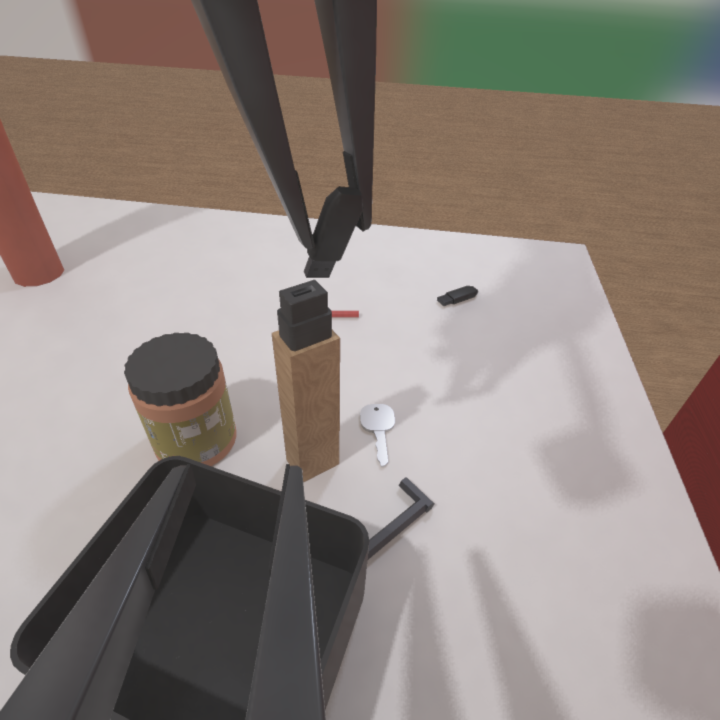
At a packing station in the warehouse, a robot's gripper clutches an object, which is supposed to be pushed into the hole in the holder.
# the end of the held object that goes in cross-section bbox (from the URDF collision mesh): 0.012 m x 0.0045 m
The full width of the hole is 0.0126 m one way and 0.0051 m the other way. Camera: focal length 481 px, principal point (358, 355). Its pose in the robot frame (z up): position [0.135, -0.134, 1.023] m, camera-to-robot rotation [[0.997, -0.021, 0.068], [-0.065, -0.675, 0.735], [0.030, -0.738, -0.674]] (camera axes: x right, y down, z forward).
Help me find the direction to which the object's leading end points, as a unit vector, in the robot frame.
[-0.31, 0.14, -0.94]

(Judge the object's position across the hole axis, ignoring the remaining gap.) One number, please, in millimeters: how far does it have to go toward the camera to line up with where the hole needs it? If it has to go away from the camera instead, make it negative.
-15.2 mm

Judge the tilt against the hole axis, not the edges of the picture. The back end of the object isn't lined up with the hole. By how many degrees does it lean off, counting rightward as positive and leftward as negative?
+18°

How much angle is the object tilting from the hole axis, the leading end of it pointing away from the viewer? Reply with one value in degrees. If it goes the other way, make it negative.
9

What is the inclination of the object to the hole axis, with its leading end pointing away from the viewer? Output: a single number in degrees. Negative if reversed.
9

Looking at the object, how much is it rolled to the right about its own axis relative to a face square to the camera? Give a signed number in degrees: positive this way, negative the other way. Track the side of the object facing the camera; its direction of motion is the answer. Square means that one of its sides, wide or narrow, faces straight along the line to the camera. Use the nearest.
33

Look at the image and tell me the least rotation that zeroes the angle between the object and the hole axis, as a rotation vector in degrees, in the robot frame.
[-8, -18, 0]

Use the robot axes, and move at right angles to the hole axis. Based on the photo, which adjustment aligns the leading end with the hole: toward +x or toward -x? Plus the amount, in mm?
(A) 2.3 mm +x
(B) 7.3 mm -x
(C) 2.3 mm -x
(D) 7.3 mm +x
B

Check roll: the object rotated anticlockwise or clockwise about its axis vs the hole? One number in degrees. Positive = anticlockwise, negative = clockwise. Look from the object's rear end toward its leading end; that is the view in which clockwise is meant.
-9
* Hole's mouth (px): (303, 291)
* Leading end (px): (316, 274)
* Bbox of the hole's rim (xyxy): [289, 285, 316, 297]
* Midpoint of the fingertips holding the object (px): (336, 236)
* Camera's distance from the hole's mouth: 25.3 cm
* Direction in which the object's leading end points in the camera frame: [-0.35, 0.60, 0.72]
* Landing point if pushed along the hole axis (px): (317, 308)
